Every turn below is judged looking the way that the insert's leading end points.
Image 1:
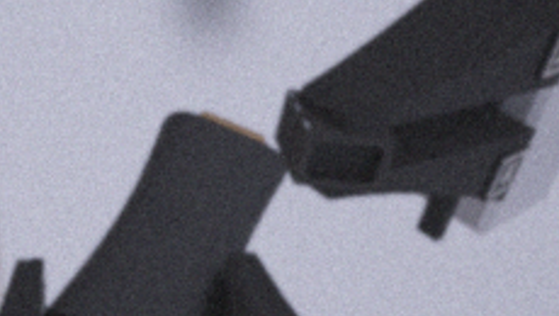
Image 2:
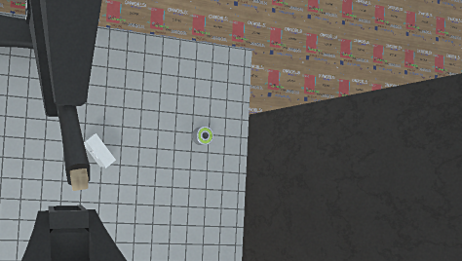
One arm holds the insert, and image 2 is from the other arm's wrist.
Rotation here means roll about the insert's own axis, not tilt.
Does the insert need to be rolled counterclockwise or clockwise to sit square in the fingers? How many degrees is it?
13° counterclockwise
